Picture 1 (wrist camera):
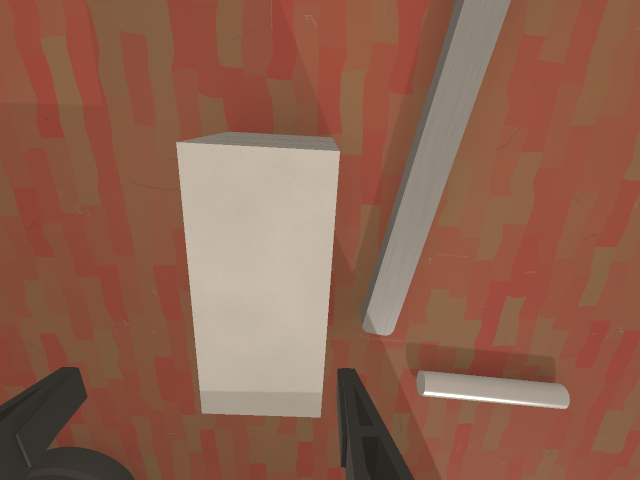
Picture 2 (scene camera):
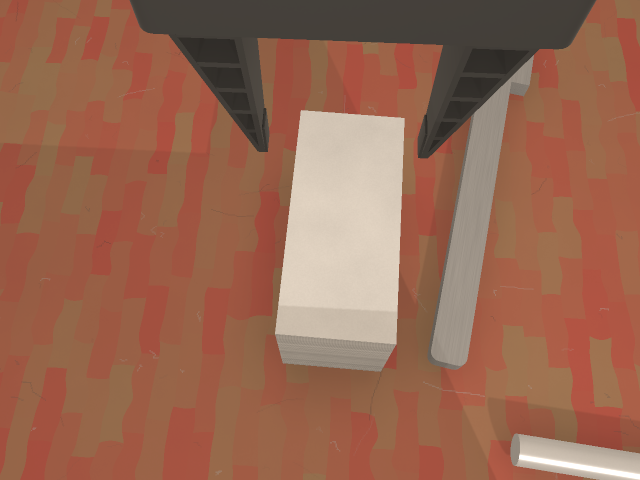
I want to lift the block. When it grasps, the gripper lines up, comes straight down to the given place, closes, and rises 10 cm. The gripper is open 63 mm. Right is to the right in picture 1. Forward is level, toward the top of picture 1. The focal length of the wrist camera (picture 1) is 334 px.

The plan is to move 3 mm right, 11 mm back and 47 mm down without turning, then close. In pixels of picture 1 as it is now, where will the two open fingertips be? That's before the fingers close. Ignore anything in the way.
[176, 313] and [337, 314]

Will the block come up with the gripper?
No.

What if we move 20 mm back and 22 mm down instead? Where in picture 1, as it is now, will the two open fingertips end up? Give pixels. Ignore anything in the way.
[143, 379] and [333, 379]
